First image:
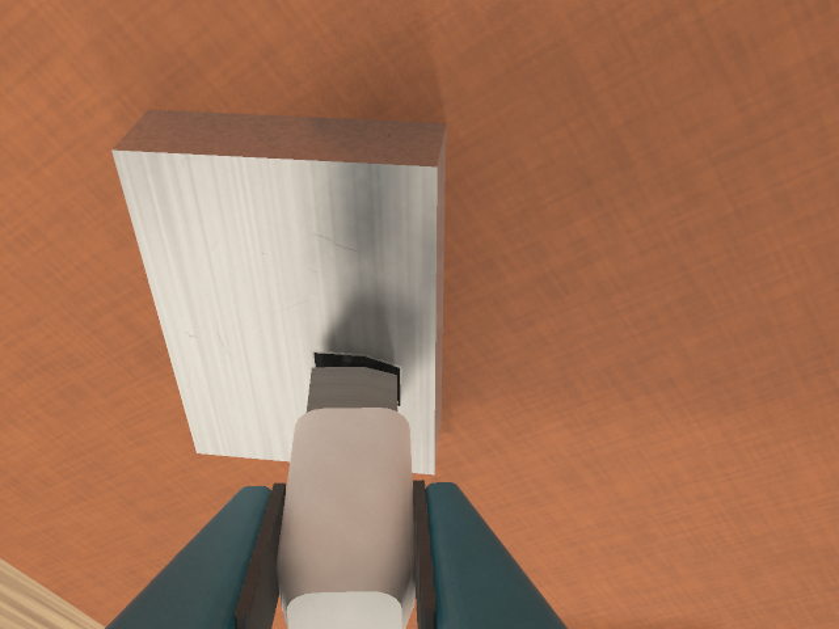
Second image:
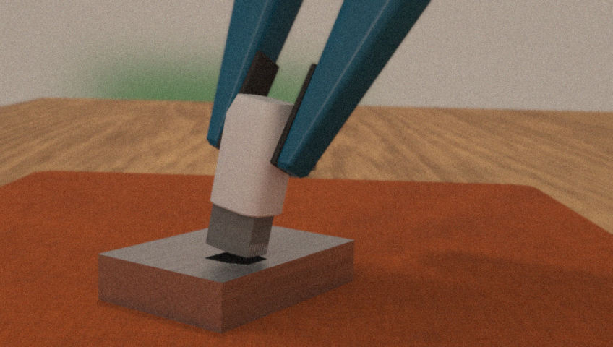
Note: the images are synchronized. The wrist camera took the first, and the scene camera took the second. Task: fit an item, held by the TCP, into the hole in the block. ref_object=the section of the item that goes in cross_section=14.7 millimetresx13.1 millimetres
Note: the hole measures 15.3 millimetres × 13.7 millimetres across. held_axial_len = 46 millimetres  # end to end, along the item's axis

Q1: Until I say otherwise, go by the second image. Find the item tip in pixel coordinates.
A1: (237, 248)

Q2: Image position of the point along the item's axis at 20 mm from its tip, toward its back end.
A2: (250, 184)

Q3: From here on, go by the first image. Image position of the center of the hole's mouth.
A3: (358, 383)

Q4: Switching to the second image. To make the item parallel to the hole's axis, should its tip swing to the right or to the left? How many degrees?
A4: right, 10°

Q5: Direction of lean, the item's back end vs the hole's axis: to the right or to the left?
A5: right

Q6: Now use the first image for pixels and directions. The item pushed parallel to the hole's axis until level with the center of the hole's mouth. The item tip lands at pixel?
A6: (358, 383)

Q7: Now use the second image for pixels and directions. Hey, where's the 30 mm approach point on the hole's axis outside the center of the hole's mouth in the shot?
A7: (239, 159)

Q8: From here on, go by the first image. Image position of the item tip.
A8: (355, 394)

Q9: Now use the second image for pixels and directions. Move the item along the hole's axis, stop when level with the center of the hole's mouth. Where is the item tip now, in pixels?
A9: (237, 258)

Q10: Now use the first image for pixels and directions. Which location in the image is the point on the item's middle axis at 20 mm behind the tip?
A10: (352, 478)

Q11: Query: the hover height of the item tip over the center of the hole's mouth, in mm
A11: 3 mm

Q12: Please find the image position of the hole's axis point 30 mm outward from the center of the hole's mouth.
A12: (323, 521)

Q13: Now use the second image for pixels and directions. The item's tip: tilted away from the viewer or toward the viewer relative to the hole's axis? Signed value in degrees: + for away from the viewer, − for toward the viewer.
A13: +2

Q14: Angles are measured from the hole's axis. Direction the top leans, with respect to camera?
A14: Toward the camera.

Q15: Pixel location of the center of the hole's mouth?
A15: (237, 258)
